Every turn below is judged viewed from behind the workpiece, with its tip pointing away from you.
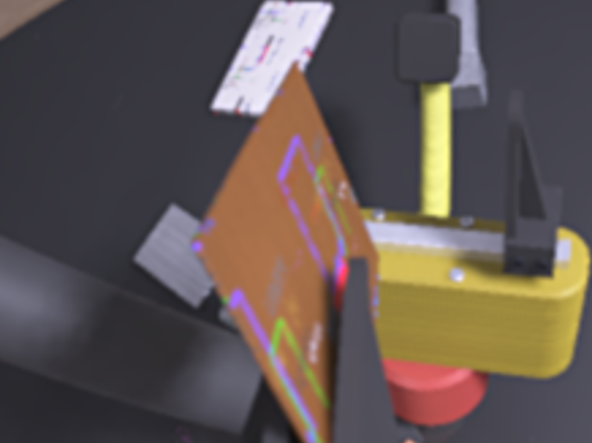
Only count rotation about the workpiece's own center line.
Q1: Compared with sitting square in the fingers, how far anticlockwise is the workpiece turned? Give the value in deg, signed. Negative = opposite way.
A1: +19
